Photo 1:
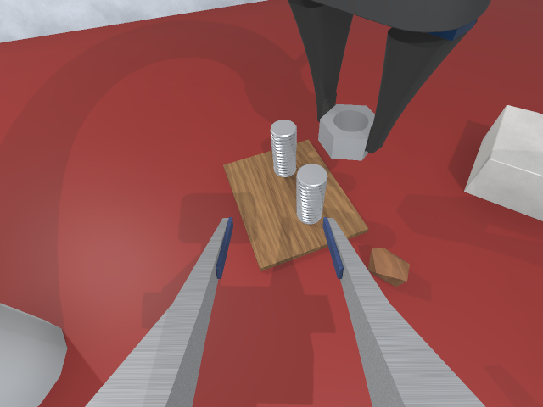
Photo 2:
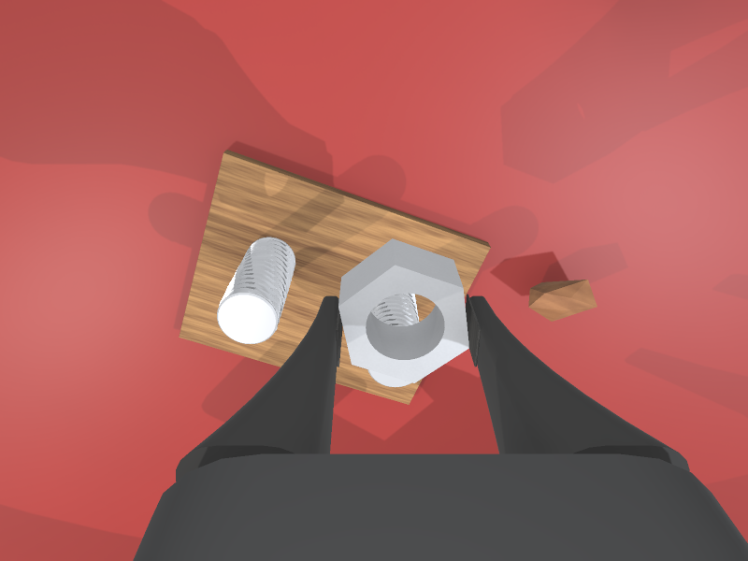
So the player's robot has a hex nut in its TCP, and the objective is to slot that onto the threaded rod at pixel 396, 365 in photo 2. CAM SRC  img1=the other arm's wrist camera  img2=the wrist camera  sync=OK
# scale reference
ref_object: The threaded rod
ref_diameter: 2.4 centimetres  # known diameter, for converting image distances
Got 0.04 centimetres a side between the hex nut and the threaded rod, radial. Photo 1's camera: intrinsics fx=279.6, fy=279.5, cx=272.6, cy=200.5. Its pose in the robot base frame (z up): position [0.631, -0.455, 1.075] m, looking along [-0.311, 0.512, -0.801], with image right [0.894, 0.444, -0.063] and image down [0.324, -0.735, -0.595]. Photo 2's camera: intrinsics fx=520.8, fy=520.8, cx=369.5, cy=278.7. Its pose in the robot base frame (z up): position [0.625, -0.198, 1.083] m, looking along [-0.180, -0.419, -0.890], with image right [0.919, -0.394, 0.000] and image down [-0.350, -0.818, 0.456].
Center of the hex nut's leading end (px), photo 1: x=346, y=142
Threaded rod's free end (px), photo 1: x=312, y=174
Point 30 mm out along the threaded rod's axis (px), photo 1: x=314, y=144
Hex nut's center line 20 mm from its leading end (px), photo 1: x=350, y=121
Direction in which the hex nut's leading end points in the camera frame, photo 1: [0.06, 0.60, 0.80]
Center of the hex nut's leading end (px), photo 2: x=401, y=296
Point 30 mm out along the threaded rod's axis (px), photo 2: x=399, y=417
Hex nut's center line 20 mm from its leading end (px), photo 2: x=405, y=327
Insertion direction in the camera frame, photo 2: [0.00, -0.46, 0.89]
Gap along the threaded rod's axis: 9.5 mm
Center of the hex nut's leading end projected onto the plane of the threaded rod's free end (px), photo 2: x=400, y=283
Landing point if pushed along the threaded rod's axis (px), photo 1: x=345, y=151
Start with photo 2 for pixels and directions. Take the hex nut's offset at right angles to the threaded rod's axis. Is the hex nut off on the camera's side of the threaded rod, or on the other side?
the camera's side
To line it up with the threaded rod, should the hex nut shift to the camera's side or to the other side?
the other side
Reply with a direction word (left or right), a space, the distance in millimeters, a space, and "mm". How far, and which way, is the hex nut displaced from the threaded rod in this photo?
right 4.4 mm
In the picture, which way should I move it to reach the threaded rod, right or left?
left
